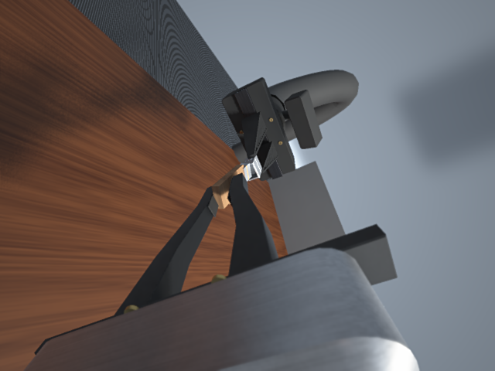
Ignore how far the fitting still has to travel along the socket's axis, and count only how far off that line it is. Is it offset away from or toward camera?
Toward

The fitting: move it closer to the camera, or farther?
Farther

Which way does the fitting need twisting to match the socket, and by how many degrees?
Counterclockwise, 13.5°

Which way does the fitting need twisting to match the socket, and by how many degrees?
Counterclockwise, 13.5°

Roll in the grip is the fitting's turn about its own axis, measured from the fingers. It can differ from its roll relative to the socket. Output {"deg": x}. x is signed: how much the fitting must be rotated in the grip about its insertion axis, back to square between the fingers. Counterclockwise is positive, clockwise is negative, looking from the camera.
{"deg": 16.7}

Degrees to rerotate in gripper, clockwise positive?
-16.7°

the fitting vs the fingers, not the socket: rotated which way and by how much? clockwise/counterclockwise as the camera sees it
clockwise, 16.7°

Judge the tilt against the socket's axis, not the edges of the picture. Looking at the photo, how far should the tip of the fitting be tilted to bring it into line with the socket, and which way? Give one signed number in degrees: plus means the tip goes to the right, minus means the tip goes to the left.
-11.8°

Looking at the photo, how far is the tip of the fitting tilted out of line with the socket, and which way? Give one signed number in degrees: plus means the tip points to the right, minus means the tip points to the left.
11.8°

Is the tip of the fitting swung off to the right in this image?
Yes.

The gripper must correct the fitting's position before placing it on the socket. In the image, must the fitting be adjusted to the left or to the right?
To the right

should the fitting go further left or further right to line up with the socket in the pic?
further right

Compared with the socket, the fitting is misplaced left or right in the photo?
Left
